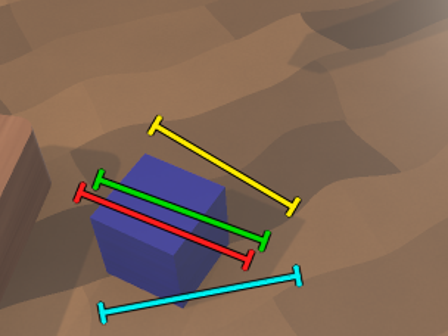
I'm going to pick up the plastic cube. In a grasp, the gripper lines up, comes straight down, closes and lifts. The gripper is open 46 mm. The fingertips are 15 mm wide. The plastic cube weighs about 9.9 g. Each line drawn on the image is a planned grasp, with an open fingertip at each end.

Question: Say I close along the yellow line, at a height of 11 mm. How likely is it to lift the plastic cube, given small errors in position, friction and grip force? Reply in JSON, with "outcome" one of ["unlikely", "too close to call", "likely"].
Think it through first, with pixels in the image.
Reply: Open fingertips: [154, 125] and [293, 207]
Way in: clear.
Between the pads: nothing. They close 5 mm to the side of it.
Answer: {"outcome": "unlikely"}
